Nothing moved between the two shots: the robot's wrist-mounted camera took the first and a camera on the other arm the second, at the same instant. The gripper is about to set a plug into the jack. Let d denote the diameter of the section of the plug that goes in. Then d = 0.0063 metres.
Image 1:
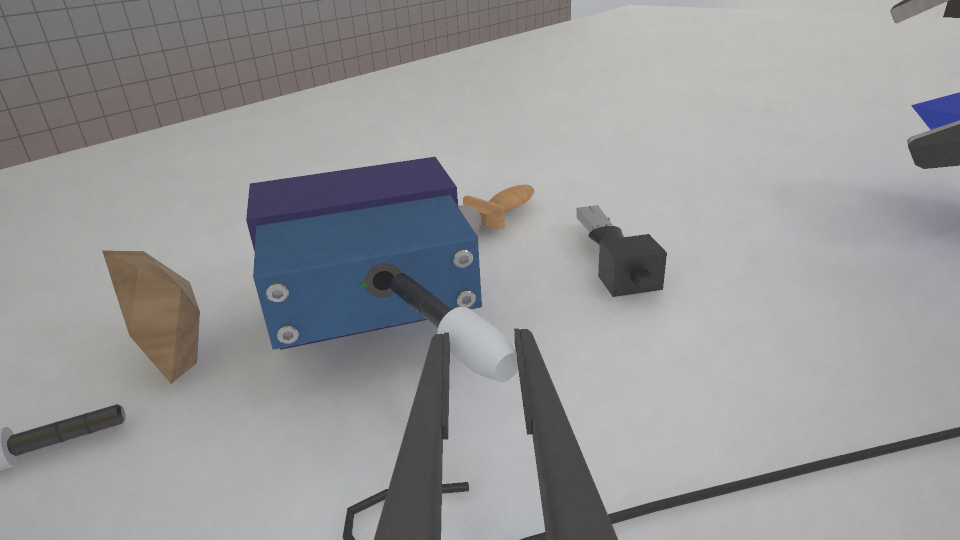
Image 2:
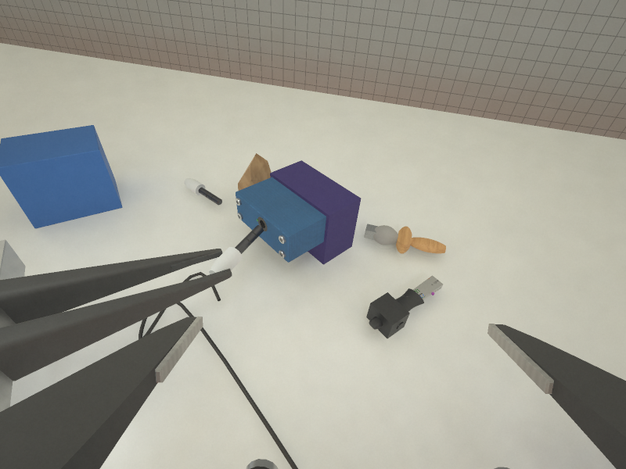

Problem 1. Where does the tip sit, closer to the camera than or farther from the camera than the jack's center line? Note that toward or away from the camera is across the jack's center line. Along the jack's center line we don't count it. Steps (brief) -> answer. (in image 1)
Image 1: tip at (398, 281), jack at (383, 280)
Image 2: tip at (260, 228), jack at (262, 224)
Let g be the gap along the axis, d the offset away from image 1's camera, and s the offset to the right in image 1
s ≈ 3.9 mm
In image 1 it looks 1.5 mm out along the axis: 0.5 g + 0.87 d - 0.02 s = 1.5
In image 2 it looks 2.4 mm out along the axis: 0.91 g + 0.26 d - 0.34 s = 2.4
Solving: g = 4.3 mm, d = -0.6 mm
So: Closer
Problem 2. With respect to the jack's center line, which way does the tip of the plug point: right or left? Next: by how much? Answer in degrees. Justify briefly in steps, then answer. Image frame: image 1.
Tip at (398, 281)
50 mm back along its center line: (504, 365)
If it were straight, that would be at (435, 388)
The difference has a component of 74.3 px right
At about 4.35 px/mm, that's 74.3 / 4.35 = 17.1 mm
Its tail end leans asin(17.1 / 50) = 20° that way, so its tip points left
So: Left, 20 degrees
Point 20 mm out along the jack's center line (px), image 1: (394, 315)
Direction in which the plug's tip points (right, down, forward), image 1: [-0.59, -0.38, 0.71]
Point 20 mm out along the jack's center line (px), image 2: (239, 235)
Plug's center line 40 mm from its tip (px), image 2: (225, 263)
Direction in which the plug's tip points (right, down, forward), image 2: [0.46, -0.58, 0.67]
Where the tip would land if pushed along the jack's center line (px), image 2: (265, 225)
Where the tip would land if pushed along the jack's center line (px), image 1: (395, 274)
